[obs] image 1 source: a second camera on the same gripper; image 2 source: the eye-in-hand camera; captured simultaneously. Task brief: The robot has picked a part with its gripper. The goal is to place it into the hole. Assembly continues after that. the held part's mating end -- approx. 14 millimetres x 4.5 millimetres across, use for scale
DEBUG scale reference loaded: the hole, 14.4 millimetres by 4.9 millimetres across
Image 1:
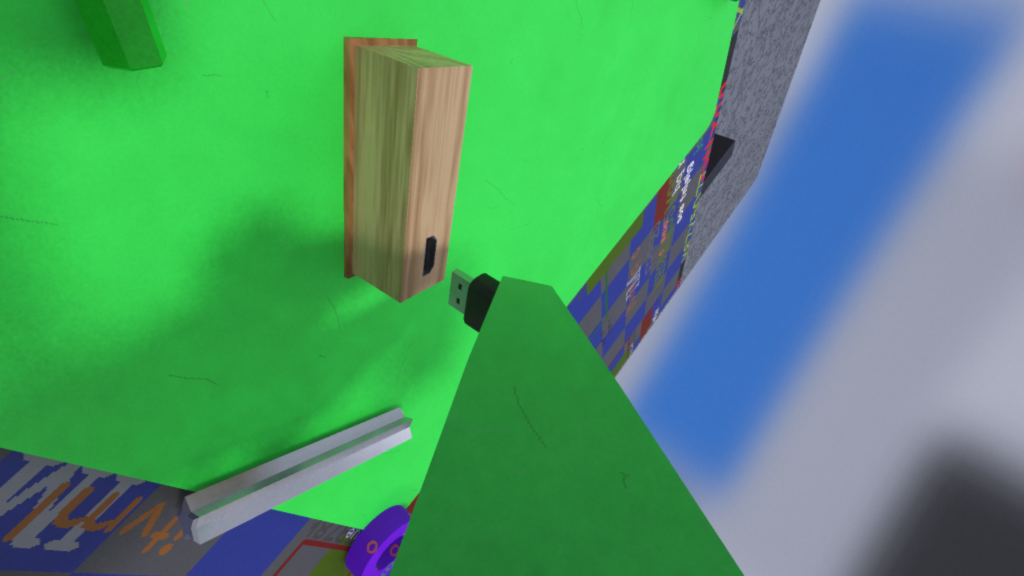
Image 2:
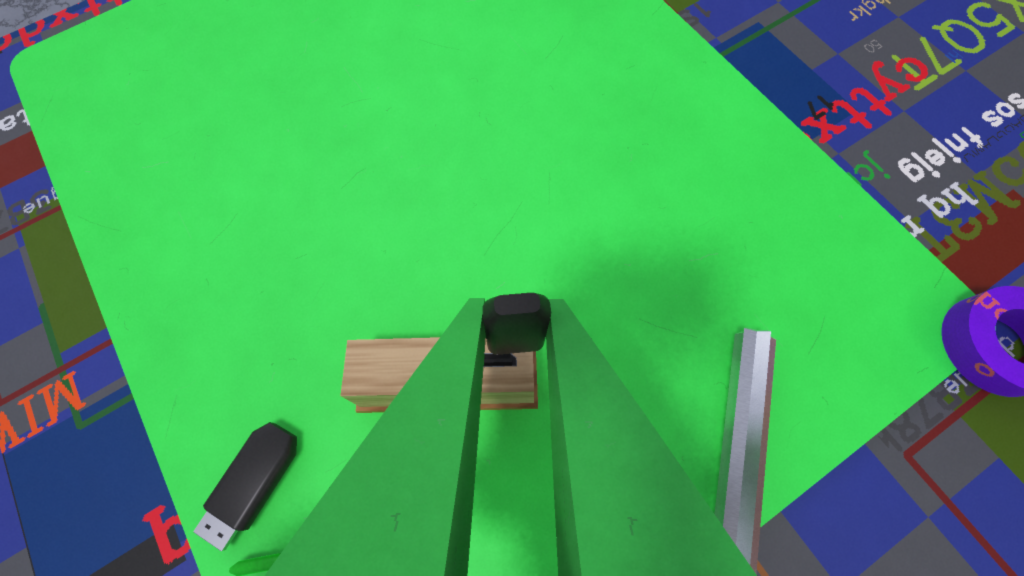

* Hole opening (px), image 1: [429, 255]
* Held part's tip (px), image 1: [454, 284]
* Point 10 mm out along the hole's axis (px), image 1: [452, 268]
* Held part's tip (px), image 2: [515, 347]
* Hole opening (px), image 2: [497, 359]
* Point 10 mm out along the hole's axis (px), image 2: [495, 352]
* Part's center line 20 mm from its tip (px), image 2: [515, 331]
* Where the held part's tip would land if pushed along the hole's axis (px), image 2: [515, 355]
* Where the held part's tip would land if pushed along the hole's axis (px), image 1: [431, 271]
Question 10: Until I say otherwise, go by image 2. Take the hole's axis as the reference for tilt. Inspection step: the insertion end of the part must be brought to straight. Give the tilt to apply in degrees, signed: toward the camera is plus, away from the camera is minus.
2°
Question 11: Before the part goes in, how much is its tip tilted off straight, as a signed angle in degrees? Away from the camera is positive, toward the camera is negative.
+2°
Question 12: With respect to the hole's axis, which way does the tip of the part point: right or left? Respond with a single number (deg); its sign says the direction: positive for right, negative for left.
-2
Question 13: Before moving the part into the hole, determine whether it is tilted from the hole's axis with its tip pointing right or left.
Left
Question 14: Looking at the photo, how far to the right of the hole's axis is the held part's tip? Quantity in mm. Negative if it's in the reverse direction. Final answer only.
+7.4
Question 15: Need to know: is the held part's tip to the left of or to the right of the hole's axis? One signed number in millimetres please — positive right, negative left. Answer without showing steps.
+7.4
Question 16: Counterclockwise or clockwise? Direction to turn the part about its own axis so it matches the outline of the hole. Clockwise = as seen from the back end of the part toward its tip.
Clockwise
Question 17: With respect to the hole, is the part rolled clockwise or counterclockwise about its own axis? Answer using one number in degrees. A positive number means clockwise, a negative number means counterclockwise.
-4
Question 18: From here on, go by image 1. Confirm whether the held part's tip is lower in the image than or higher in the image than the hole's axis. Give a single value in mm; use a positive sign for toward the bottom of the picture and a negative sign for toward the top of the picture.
+4.6
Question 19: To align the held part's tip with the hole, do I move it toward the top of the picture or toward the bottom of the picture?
Up
